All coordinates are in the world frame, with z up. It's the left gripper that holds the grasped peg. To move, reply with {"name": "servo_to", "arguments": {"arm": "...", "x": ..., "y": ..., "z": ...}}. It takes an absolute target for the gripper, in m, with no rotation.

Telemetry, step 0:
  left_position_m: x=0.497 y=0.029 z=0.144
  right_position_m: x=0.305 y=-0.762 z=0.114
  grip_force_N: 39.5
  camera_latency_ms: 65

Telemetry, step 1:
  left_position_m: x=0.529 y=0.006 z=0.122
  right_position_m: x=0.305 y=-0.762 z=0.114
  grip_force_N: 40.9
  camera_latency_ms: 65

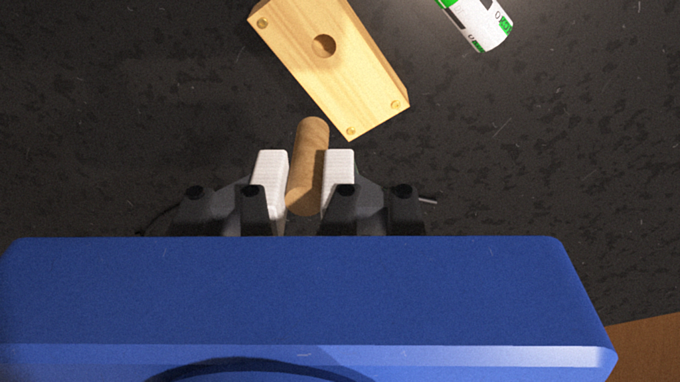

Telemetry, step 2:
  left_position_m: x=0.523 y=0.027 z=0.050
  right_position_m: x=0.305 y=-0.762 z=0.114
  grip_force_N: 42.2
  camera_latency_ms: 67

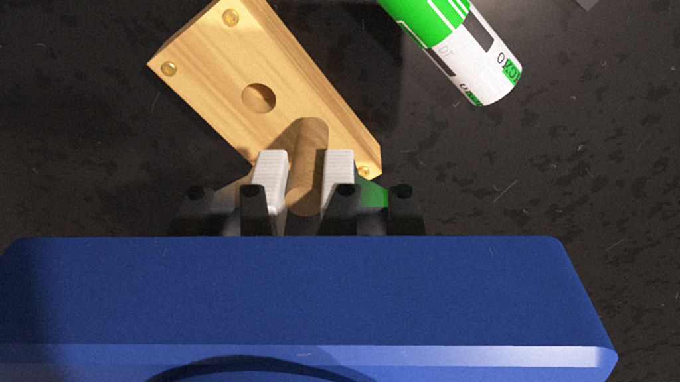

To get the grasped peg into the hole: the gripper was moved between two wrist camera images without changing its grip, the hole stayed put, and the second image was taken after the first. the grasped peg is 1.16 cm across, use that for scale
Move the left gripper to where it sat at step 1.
{"name": "servo_to", "arguments": {"arm": "left", "x": 0.529, "y": 0.006, "z": 0.122}}
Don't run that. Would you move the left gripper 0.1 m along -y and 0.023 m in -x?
{"name": "servo_to", "arguments": {"arm": "left", "x": 0.500, "y": -0.073, "z": 0.050}}
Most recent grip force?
42.2 N
